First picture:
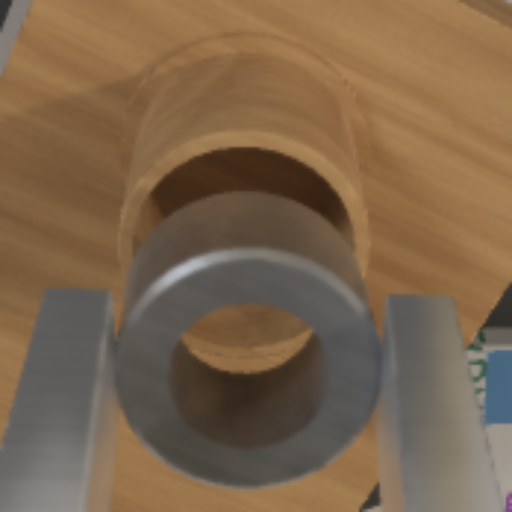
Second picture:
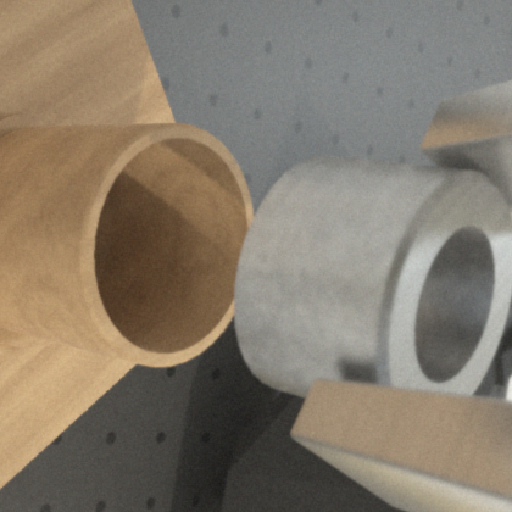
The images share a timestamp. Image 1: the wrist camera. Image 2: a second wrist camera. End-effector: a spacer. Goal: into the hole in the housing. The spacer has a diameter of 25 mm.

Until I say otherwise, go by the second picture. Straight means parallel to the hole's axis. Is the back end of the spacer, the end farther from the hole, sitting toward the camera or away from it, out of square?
Away from it
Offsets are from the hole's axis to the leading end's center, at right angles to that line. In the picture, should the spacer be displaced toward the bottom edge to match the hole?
No
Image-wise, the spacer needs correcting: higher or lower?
Higher
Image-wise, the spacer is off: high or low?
Low
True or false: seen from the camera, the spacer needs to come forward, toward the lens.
True
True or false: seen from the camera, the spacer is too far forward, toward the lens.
False
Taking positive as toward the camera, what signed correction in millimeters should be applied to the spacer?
+2.1 mm
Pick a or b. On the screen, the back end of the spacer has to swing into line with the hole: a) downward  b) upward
b
